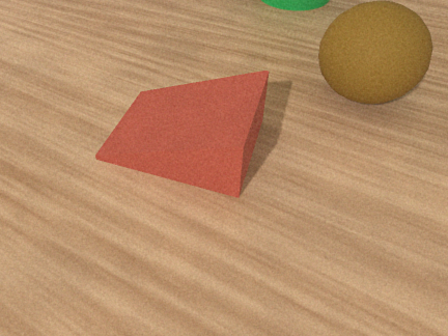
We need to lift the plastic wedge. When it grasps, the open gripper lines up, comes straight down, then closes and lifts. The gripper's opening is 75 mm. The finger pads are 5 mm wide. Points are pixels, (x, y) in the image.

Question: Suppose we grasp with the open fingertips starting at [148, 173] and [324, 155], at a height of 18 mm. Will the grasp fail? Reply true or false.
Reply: true
